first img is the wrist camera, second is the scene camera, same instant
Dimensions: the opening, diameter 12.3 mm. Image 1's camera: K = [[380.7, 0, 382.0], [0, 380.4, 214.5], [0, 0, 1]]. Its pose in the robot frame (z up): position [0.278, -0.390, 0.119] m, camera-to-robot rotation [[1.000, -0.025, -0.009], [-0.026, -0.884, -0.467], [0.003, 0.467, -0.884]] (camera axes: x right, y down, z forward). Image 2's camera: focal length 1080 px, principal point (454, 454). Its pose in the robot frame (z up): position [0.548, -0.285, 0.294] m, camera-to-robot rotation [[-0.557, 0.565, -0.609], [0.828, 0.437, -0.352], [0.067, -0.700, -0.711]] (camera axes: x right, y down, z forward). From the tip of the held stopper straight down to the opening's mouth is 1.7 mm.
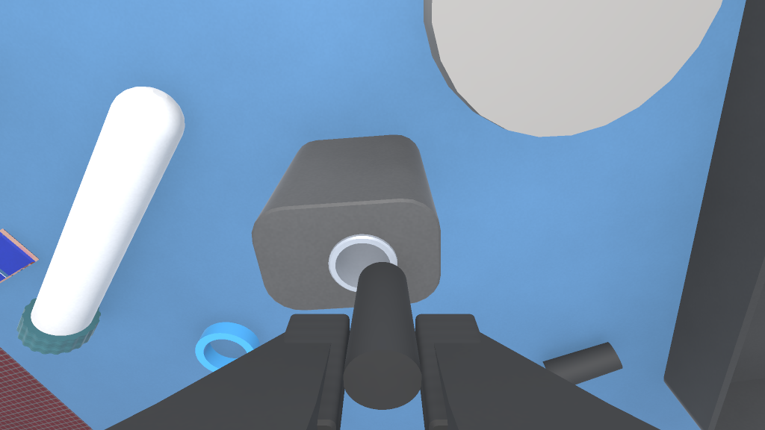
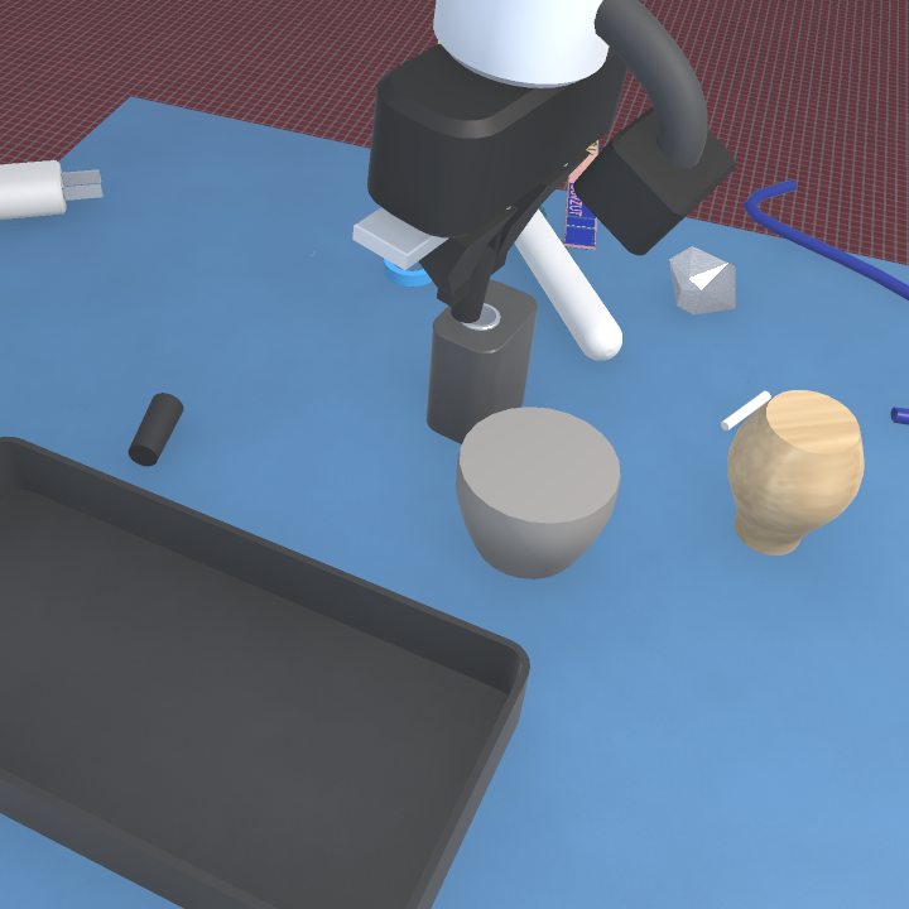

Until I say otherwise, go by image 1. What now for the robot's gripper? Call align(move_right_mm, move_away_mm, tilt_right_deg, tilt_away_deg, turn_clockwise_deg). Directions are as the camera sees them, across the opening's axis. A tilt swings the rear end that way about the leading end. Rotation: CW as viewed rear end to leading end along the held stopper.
align(-4.5, -3.2, 0, 5, 0)
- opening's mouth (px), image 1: (362, 266)
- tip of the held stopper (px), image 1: (382, 283)
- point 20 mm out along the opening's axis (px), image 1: (358, 333)
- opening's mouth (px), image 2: (479, 314)
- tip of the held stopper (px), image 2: (465, 313)
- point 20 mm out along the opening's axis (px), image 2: (484, 270)
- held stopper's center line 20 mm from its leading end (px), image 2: (474, 270)
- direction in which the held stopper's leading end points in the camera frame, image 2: [-0.14, 0.66, 0.74]
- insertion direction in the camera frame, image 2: [-0.07, 0.70, 0.71]
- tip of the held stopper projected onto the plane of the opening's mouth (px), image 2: (465, 316)
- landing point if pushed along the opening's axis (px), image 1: (382, 278)
